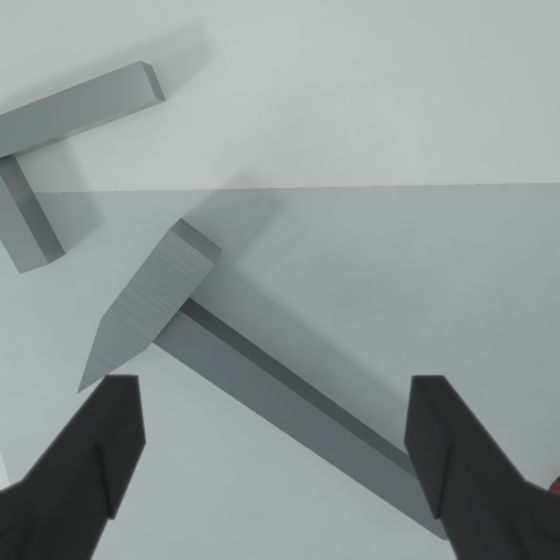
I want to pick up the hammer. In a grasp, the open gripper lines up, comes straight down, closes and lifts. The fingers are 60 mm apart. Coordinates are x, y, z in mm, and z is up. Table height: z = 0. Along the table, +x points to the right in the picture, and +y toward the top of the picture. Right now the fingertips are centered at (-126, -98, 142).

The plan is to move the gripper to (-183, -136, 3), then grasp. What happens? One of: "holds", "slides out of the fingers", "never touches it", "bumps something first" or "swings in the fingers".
bumps something first
